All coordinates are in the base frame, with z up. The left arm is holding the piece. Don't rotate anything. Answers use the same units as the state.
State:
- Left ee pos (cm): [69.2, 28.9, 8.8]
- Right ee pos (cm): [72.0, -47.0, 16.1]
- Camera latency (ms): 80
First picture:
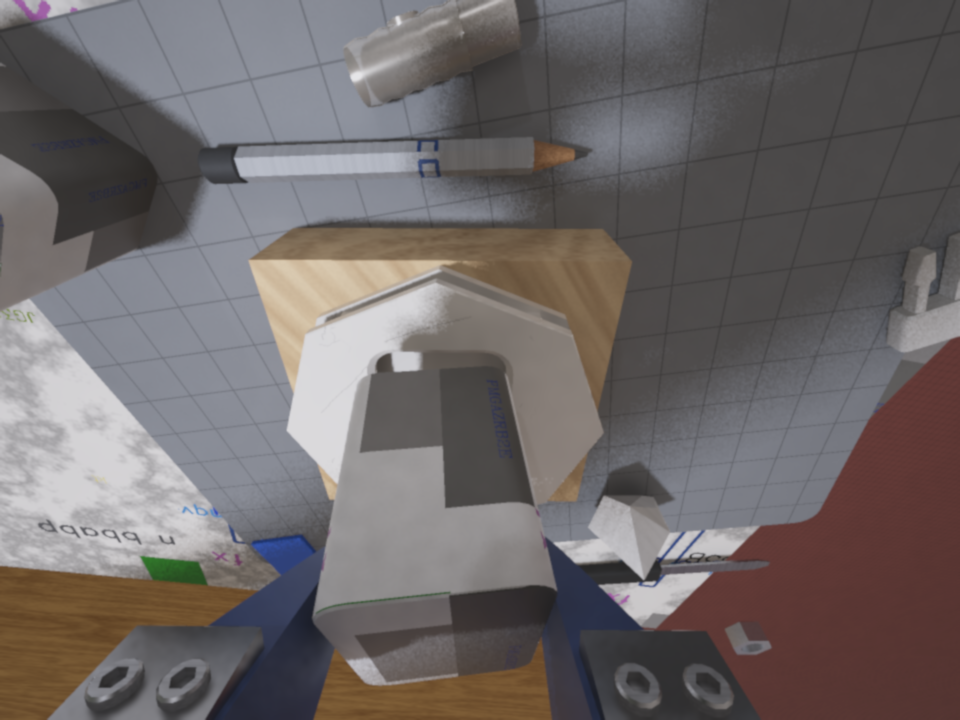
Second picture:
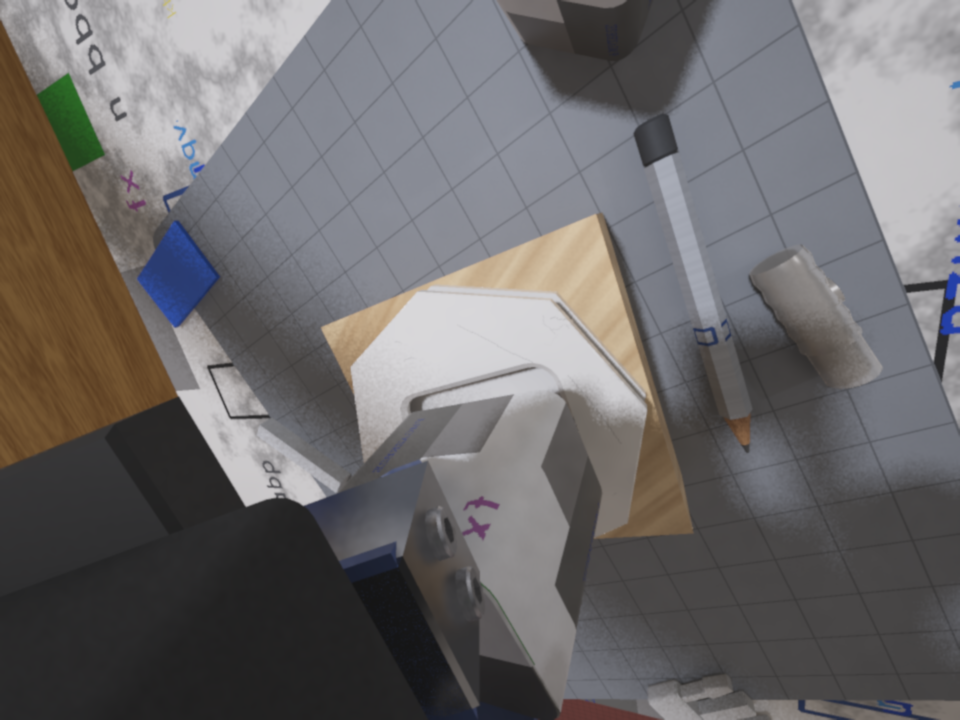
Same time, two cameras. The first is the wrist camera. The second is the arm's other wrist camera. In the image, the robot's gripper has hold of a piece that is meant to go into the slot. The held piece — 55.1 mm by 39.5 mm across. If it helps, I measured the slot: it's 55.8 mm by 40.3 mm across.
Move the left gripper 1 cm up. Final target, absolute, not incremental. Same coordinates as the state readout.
[69.2, 28.9, 9.8]
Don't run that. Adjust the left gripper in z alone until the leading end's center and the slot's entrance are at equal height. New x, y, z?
[69.2, 28.9, 7.5]
